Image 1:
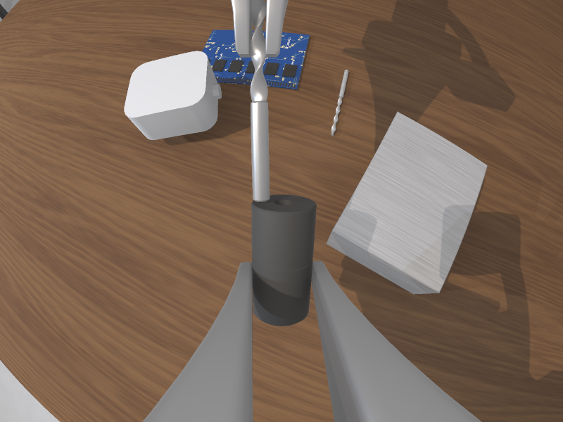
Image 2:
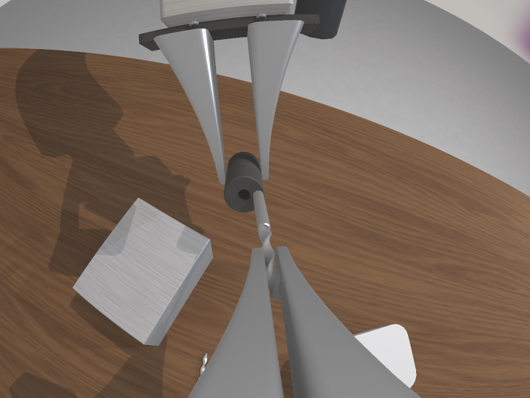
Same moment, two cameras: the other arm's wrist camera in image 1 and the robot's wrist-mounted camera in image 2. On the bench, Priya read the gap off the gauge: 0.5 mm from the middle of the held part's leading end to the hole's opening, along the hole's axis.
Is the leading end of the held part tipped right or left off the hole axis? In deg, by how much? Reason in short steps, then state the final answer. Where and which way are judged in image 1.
Leading end at (261, 200)
50 mm back along its center line: (258, 32)
If it were straight, that would be at (264, 31)
The difference has a component of 6.2 px left
At about 3.51 px/mm, that's 6.2 / 3.51 = 1.8 mm
Its back end leans asin(1.8 / 50) = 2° that way, so its leading end points right
=> right, 2°

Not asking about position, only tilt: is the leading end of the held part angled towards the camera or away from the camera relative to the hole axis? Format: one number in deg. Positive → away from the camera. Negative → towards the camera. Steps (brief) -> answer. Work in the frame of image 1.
Leading end at (261, 200)
50 mm back along its center line: (258, 32)
If it were straight, that would be at (264, 31)
The difference has a component of 1.3 px away from the camera
At about 0.93 px/mm, that's 1.3 / 0.93 = 1.4 mm
Its back end leans asin(1.4 / 50) = 2° that way, so its leading end points towards the camera
=> -2

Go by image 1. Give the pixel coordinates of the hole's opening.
(284, 202)

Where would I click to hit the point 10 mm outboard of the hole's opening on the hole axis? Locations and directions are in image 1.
(284, 169)

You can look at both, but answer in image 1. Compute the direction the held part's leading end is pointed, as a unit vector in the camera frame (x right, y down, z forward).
[0.01, 0.96, 0.28]

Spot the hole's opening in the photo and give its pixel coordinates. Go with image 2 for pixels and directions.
(243, 195)

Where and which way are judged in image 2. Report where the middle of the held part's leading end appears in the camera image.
(258, 194)

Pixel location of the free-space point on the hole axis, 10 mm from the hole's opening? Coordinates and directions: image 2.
(244, 204)

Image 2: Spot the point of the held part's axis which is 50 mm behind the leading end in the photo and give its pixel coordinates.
(270, 264)

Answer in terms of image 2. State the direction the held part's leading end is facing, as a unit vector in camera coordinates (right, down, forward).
[-0.11, -0.47, 0.87]

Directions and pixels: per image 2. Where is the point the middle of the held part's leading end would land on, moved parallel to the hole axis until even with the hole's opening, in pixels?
(257, 194)

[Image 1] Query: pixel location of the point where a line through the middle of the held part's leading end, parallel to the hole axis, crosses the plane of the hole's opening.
(261, 201)
